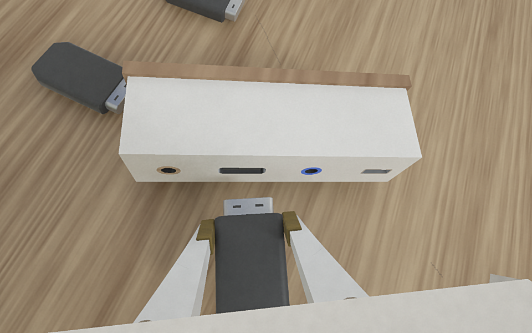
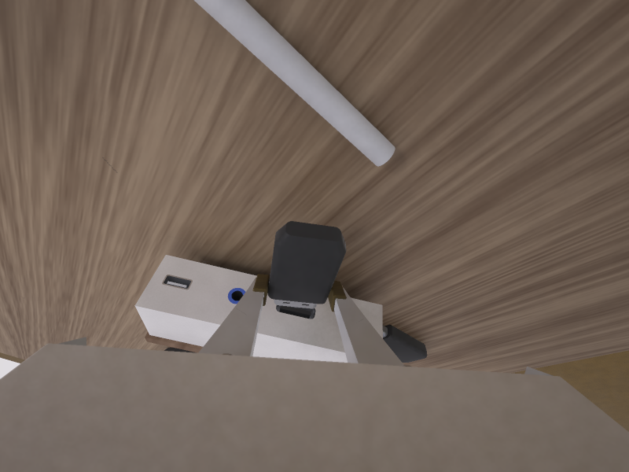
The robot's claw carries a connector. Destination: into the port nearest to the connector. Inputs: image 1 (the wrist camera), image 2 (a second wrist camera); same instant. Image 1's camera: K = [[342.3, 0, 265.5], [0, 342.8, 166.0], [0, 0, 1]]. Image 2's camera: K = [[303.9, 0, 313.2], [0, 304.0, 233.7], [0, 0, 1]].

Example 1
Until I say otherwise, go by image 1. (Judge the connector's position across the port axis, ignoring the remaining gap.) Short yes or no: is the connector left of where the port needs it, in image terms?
No
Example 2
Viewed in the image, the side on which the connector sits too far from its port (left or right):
Right
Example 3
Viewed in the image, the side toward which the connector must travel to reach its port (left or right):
Left
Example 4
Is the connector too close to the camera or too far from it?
Too close
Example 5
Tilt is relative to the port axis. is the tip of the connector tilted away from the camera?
no
